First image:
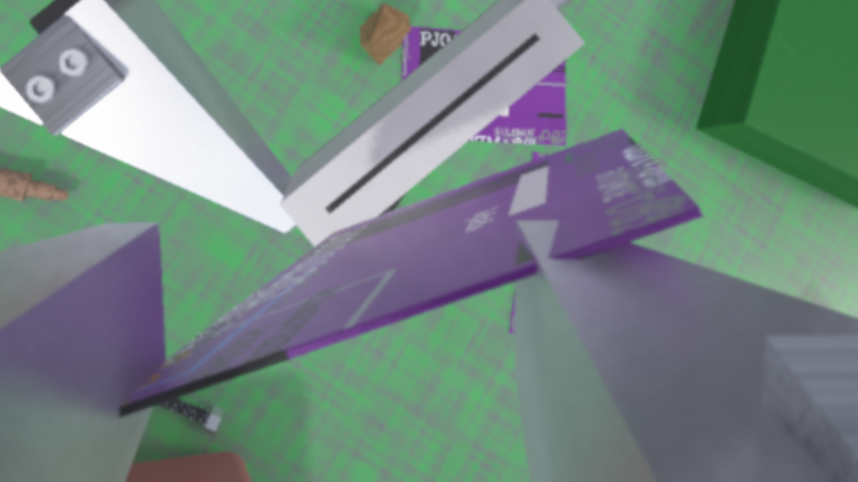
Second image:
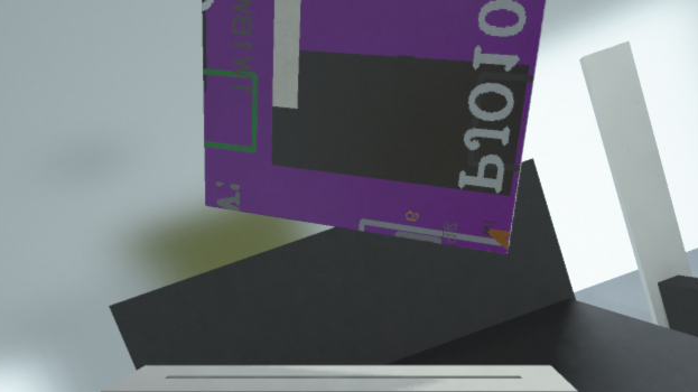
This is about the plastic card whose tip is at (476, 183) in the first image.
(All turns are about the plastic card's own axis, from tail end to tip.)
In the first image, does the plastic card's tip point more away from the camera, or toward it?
away
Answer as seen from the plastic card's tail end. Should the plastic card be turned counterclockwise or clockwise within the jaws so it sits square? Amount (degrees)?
20° clockwise
